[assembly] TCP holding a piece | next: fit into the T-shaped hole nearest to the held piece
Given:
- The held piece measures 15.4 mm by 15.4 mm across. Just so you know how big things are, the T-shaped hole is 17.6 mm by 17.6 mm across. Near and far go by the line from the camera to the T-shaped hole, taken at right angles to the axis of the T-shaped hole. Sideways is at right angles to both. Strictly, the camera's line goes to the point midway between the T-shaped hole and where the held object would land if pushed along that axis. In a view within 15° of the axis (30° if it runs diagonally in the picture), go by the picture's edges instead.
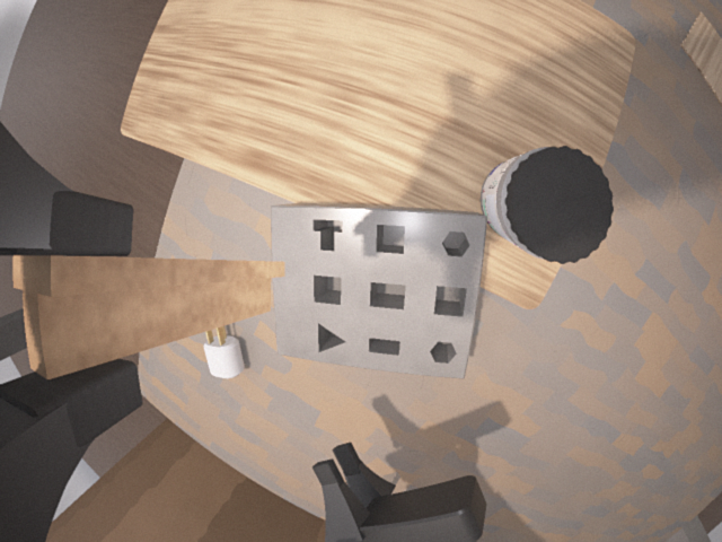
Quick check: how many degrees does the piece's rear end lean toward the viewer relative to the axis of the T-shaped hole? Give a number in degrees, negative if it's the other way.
9
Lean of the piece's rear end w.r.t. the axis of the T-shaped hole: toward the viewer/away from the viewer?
toward
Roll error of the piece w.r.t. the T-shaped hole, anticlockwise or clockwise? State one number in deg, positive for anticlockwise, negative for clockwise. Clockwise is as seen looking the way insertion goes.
2
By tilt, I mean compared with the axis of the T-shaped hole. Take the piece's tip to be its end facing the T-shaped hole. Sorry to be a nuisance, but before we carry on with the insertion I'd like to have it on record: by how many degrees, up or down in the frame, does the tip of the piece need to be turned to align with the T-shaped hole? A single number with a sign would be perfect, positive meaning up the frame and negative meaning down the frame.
+10°
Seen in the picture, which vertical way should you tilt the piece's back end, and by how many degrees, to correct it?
Down, 10°
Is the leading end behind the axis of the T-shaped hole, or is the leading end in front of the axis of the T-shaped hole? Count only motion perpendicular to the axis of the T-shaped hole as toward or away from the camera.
in front
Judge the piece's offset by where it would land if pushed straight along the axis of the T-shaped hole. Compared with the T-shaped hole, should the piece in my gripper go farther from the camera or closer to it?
It should go farther from the camera.
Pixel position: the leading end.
[261, 285]
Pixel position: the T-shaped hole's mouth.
[327, 235]
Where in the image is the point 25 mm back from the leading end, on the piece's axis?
[216, 291]
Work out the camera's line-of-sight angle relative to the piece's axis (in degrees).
27
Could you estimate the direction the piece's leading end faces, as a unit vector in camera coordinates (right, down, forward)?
[0.15, -0.02, 0.99]
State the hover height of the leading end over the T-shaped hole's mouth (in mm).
86.4
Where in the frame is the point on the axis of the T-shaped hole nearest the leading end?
[243, 271]
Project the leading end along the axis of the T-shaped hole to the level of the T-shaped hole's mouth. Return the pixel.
[338, 242]
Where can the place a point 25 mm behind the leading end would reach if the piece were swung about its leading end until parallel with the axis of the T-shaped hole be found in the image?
[214, 313]
